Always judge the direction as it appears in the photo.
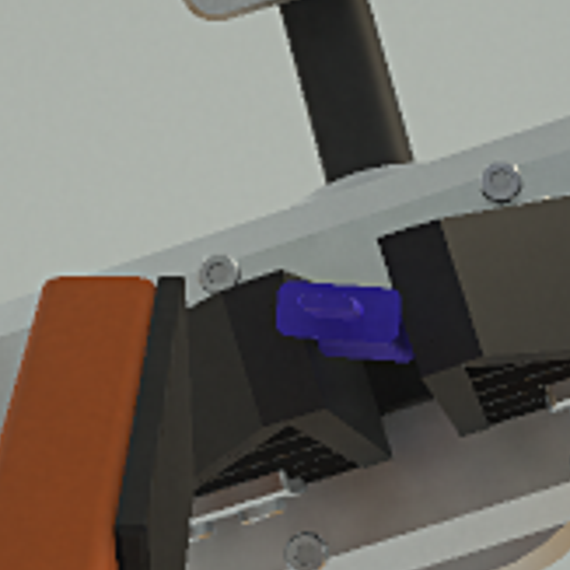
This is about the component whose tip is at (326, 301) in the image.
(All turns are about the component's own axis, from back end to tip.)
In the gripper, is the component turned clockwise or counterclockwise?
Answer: Clockwise
